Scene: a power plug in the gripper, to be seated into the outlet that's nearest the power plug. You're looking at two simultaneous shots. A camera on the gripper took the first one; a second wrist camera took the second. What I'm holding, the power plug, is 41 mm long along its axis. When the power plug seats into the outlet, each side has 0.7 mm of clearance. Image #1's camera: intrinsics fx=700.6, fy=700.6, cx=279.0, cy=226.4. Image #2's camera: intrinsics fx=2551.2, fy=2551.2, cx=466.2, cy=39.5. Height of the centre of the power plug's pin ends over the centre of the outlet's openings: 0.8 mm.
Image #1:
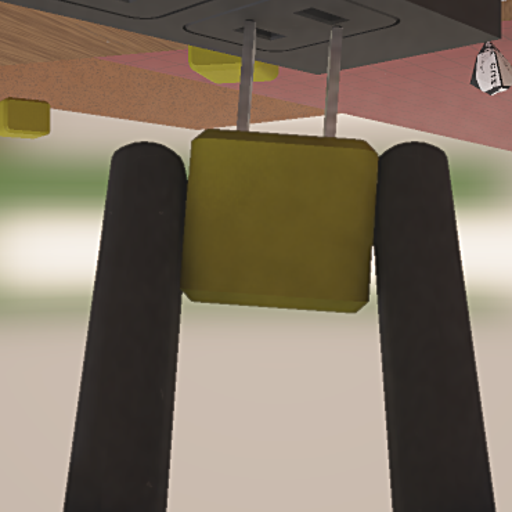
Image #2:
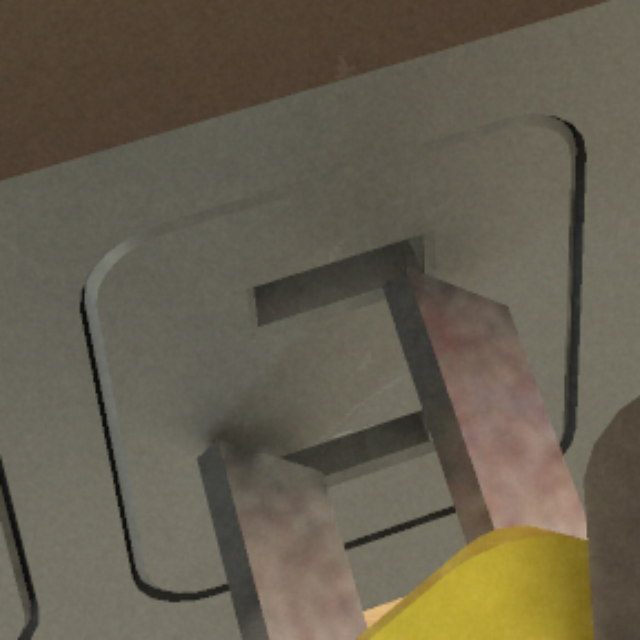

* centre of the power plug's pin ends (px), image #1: (293, 29)
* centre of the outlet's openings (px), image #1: (289, 25)
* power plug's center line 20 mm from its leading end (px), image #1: (283, 162)
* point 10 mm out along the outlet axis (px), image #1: (289, 92)
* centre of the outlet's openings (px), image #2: (350, 374)
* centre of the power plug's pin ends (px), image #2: (349, 376)
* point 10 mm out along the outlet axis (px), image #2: (430, 552)
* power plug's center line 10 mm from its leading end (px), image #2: (407, 564)
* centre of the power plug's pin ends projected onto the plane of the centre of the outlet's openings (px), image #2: (342, 362)
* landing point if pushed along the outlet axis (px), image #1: (293, 23)

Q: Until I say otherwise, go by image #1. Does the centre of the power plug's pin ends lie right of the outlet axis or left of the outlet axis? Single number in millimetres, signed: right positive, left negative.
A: 0.6

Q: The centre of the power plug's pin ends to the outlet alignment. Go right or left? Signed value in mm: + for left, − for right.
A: 0.6

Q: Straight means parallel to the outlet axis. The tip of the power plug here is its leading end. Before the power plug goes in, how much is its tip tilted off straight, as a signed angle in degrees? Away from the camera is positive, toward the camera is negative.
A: +4.4°

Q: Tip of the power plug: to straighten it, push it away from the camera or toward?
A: Toward

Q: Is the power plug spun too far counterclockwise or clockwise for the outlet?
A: Clockwise

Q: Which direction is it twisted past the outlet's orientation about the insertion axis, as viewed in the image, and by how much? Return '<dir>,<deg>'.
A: clockwise,44.1

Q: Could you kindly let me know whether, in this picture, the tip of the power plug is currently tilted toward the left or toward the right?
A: The tip is tilted toward the right.

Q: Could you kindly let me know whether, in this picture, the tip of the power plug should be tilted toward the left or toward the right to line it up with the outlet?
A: The tip should be tilted toward the left.

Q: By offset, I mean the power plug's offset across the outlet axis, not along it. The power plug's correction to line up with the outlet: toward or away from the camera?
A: Away

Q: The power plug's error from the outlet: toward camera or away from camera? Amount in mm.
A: Toward camera, 1.0 mm.
